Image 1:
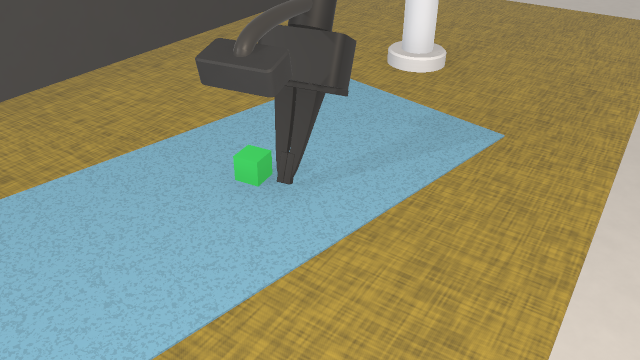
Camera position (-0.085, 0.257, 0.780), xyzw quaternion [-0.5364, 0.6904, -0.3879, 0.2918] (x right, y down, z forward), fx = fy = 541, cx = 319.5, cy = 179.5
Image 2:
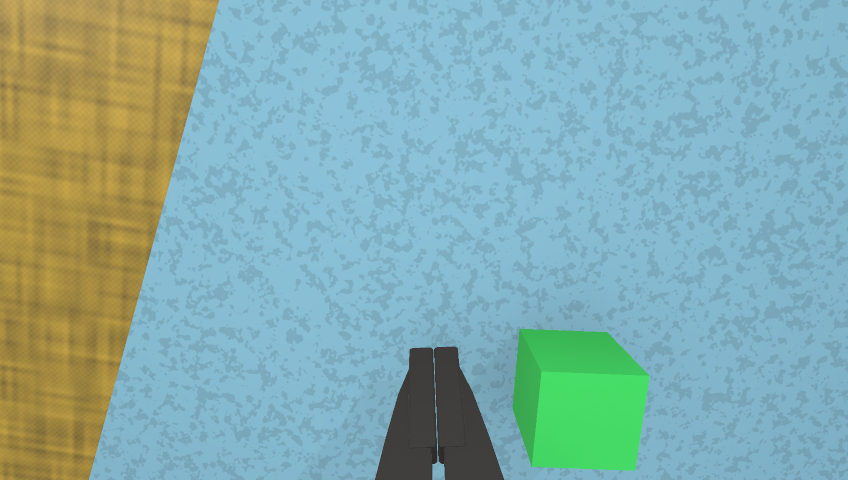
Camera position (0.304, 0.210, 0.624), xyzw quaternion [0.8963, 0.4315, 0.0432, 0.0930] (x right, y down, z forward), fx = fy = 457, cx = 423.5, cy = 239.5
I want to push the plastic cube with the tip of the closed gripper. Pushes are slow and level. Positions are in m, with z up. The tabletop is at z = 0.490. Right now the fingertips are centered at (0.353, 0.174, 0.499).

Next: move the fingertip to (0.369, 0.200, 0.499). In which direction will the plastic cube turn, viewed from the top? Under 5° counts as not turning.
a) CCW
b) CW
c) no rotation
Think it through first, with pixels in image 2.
The push goes from (433, 356) to (538, 343).
In image 2, it goes mostly right.
The center of mass is at (572, 394). Projected to the push's height, it's at (567, 385).
The push's line passes above the center of mass.
Pushing right, above the center of mass, turns it clockwise.
Answer: b

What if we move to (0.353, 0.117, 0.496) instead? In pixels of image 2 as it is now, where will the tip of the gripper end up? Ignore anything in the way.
(293, 455)

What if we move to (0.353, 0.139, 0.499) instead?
(345, 421)

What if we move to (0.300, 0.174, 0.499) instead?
(313, 215)
